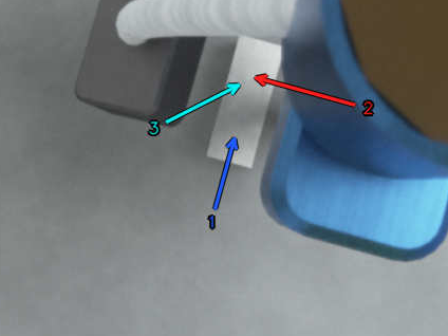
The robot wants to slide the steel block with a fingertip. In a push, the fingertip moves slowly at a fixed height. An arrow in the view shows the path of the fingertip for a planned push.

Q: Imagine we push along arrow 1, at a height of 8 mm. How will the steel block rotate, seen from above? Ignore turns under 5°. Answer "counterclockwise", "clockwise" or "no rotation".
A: no rotation
